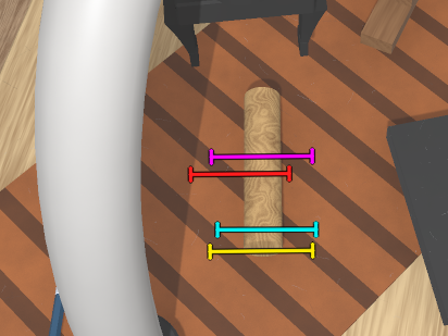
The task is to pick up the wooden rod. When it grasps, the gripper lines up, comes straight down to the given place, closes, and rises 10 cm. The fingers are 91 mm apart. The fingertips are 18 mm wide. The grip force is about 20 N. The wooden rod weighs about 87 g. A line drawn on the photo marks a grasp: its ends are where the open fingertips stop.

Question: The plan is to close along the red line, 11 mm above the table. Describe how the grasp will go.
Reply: It's held firmly, and lifts cleanly.
